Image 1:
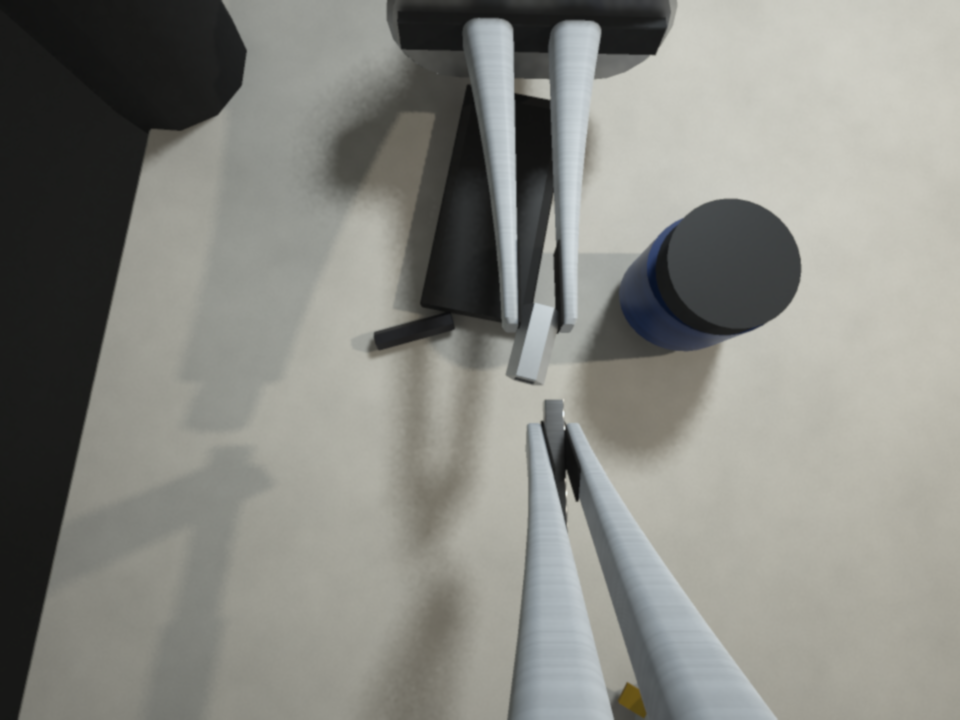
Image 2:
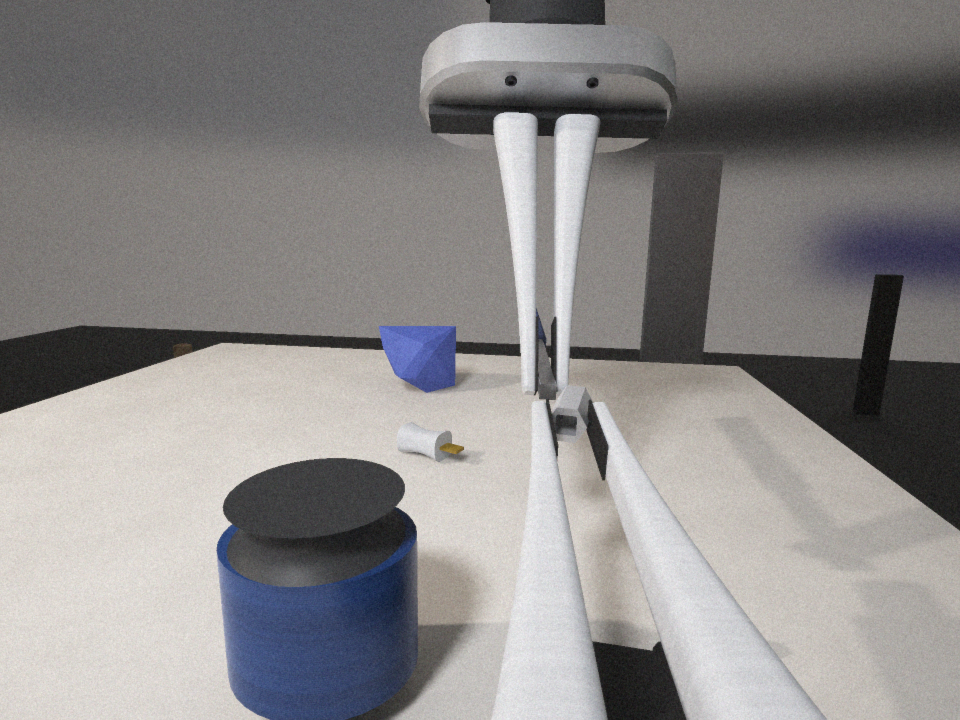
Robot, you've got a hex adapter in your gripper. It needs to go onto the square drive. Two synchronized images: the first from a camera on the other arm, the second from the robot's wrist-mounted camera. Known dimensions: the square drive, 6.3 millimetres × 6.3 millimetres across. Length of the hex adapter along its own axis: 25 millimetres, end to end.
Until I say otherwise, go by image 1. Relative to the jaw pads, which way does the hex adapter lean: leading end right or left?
Left

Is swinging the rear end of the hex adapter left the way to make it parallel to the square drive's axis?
Yes

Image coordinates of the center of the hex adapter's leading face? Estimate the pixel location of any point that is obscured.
(524, 380)

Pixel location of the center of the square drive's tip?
(553, 401)

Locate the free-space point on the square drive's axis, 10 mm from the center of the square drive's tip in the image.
(552, 371)

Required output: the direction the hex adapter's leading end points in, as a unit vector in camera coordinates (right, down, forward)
[-0.26, 0.95, -0.18]

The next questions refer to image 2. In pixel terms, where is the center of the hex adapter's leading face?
(575, 400)

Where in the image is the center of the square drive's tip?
(547, 391)

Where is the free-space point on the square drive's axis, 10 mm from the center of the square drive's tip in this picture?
(550, 402)

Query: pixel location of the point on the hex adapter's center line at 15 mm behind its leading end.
(570, 414)

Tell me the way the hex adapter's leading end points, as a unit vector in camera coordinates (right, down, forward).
[0.27, -0.24, 0.93]

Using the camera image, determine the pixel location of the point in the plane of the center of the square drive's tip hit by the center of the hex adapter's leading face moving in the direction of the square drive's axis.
(572, 393)

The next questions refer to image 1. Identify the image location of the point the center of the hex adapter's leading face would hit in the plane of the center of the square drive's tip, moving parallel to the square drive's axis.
(524, 401)

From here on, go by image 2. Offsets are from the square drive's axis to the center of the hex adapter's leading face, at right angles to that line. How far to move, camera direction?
3.6 mm toward the camera.

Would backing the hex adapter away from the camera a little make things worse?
Yes
